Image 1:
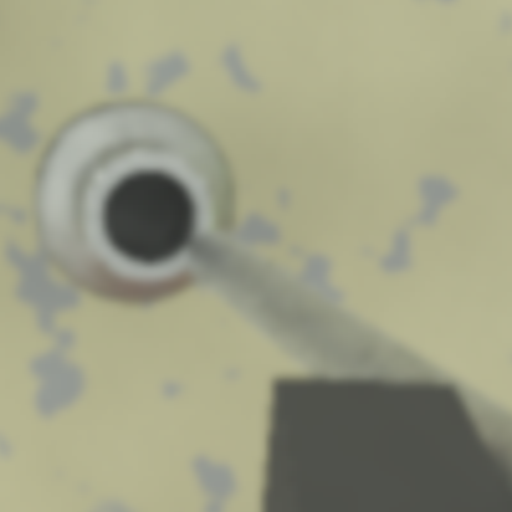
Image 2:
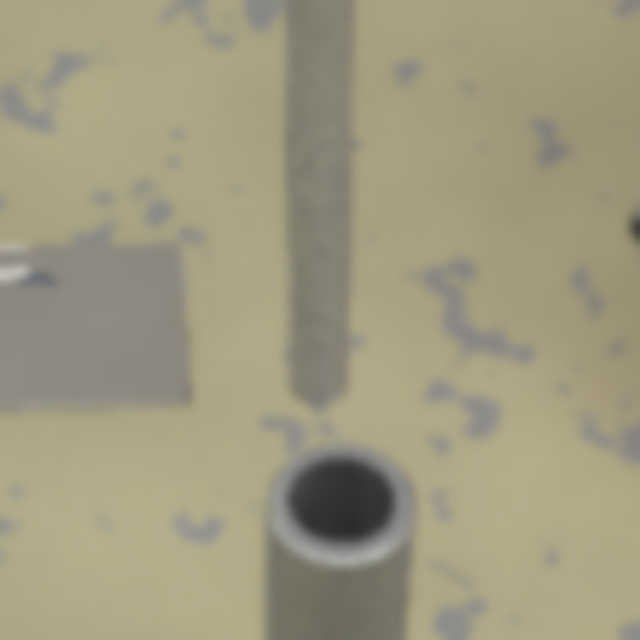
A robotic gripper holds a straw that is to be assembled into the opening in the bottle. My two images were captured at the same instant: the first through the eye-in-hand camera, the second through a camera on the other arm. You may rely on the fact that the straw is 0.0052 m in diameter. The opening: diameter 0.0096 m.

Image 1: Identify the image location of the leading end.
(214, 257)
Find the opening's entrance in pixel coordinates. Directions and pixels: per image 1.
(149, 216)
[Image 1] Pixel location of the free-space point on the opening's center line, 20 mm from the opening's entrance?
(159, 226)
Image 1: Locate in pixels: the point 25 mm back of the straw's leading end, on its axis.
(251, 284)
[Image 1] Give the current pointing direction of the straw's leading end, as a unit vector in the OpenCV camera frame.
[-0.06, 0.05, 1.00]
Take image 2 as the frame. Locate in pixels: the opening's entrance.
(341, 500)
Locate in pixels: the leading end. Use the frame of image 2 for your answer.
(318, 383)
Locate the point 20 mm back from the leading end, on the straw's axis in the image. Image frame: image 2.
(318, 212)
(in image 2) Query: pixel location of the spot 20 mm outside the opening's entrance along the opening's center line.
(349, 349)
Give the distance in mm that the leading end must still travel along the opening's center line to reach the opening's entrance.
7.8 mm
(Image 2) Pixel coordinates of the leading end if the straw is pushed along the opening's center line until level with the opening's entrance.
(316, 441)
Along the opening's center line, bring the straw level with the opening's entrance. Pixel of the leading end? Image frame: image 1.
(208, 252)
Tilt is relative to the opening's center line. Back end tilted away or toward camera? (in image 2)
away
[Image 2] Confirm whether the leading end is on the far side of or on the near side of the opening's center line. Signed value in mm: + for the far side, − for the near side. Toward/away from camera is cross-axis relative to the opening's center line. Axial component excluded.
6.3
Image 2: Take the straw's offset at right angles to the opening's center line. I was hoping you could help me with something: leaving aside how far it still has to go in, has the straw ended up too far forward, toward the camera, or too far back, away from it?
back
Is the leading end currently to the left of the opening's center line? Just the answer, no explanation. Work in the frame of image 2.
yes
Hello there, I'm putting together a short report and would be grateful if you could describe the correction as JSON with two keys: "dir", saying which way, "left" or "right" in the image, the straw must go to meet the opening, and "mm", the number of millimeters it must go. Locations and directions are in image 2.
{"dir": "right", "mm": 2.4}
